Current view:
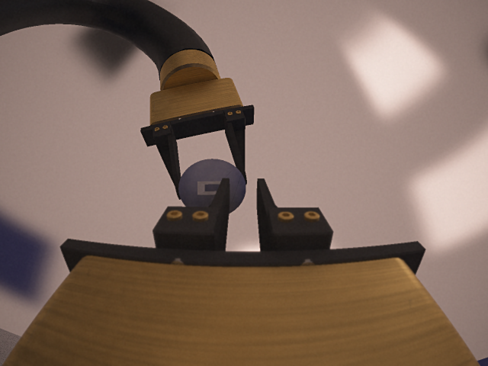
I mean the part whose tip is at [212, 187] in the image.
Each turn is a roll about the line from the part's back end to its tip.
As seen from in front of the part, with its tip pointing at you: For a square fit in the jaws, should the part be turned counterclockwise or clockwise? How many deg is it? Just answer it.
Counterclockwise, 11.5°

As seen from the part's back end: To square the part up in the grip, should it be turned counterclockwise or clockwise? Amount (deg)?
Clockwise, 11.5°
